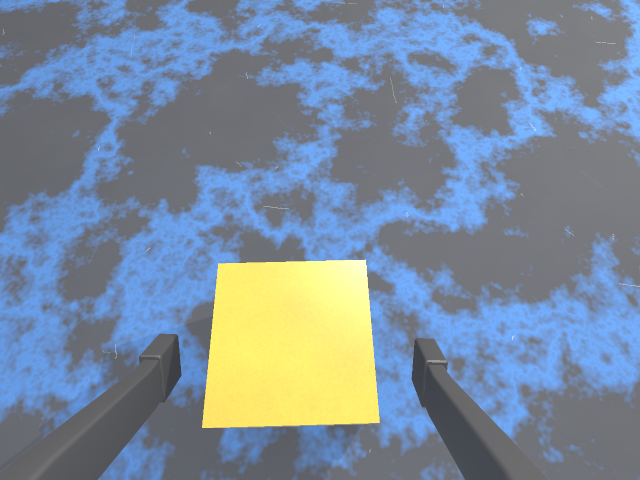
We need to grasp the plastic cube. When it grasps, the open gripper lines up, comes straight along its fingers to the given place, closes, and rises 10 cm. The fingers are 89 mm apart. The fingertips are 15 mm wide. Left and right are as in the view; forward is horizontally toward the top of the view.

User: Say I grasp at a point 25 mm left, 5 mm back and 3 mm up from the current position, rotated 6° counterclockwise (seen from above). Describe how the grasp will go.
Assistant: A finger hits the plastic cube on the way in.
